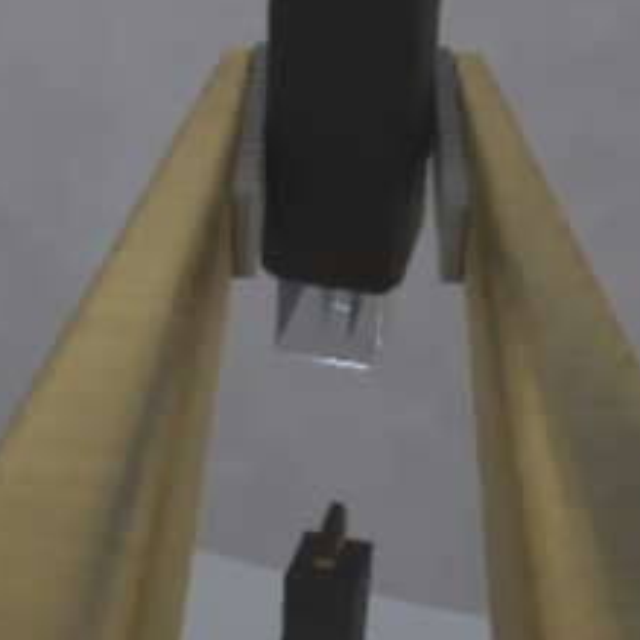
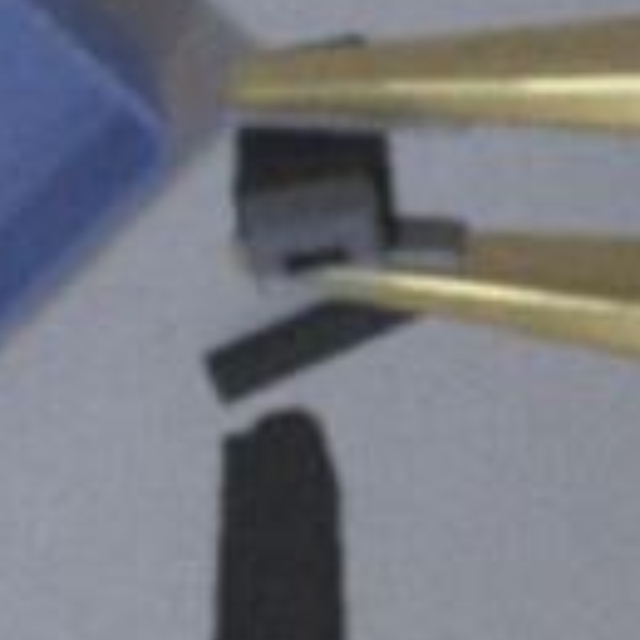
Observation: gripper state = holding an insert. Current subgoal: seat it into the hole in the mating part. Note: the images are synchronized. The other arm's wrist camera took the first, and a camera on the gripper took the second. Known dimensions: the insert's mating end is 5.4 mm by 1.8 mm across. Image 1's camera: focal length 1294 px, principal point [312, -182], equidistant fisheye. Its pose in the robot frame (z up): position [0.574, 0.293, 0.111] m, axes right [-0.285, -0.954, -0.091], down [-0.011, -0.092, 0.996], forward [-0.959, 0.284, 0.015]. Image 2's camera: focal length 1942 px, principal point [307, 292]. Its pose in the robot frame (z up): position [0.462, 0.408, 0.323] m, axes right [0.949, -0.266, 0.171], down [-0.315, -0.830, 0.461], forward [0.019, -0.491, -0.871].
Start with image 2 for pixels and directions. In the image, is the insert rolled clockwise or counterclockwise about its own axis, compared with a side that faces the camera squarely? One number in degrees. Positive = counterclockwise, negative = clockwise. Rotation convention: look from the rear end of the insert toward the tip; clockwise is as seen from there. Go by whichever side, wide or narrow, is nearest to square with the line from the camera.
14.4
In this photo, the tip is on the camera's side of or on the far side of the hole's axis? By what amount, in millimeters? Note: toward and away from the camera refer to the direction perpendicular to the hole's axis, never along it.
Far side, 0.5 mm
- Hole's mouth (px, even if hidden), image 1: [340, 326]
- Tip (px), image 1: [332, 512]
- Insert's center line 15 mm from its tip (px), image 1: [326, 611]
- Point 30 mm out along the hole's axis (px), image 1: [325, 564]
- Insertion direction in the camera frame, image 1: [0.04, -0.98, -0.18]
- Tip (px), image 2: [282, 414]
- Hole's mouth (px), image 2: [317, 262]
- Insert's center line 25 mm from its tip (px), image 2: [281, 602]
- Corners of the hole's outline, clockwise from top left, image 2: [284, 256], [346, 245], [351, 267], [289, 279]
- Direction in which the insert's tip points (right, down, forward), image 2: [-0.01, -0.51, 0.86]
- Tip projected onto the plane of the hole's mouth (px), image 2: [283, 266]
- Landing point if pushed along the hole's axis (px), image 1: [346, 307]
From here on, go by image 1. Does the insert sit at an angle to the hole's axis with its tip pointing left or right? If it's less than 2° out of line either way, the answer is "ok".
ok
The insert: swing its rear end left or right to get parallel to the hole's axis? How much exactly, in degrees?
0.0°
